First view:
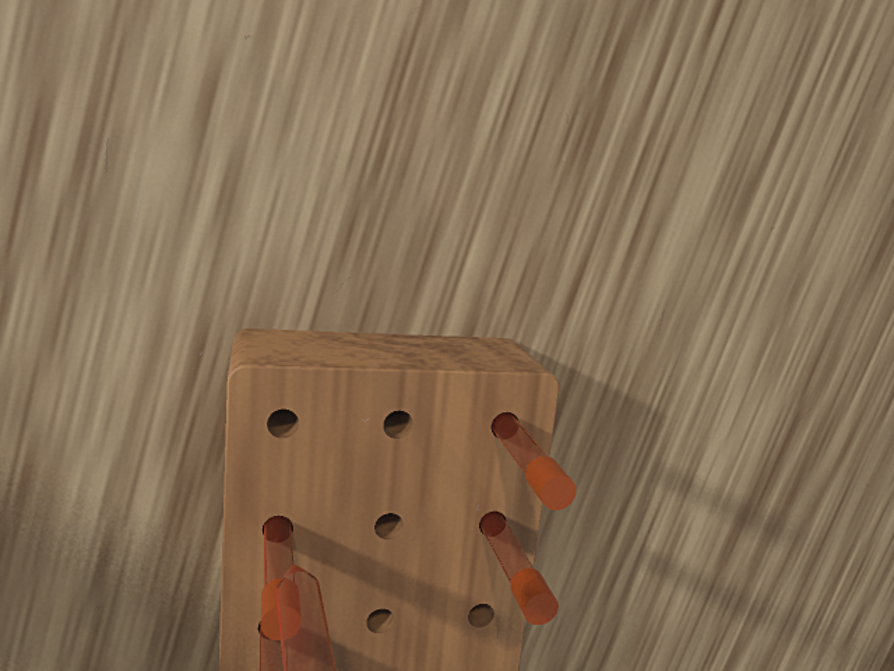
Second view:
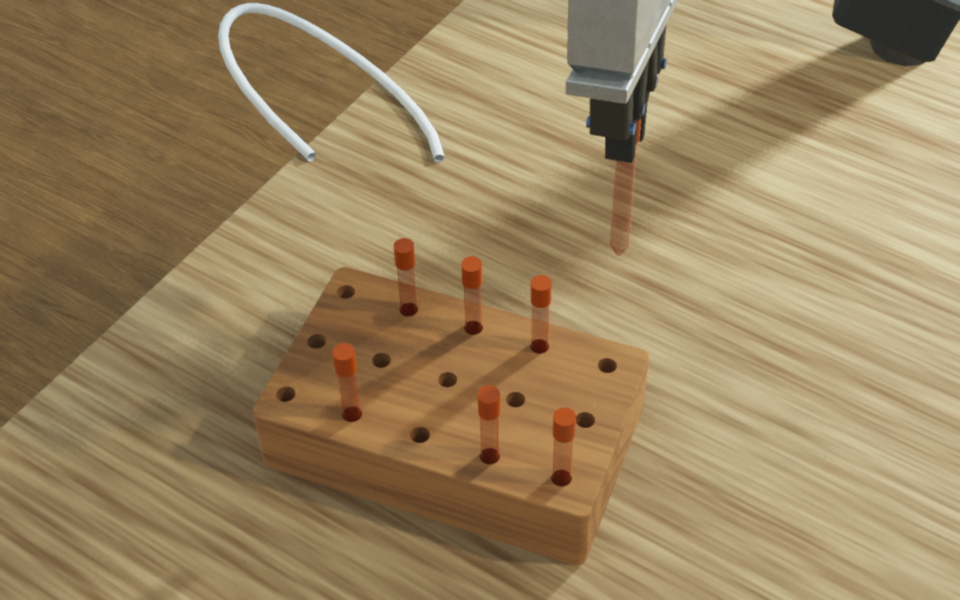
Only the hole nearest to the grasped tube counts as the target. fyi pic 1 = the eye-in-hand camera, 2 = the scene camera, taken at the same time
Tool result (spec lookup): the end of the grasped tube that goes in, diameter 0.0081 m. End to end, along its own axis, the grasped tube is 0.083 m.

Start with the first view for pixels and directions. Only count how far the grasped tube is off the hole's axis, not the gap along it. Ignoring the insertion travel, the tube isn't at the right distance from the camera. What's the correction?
Move it farther from the camera.
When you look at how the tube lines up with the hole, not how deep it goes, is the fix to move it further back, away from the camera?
Yes
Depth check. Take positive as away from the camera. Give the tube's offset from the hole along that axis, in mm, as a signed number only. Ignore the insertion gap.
-0.8
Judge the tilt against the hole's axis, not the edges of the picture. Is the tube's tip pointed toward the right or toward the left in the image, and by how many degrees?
Toward the left, 3°
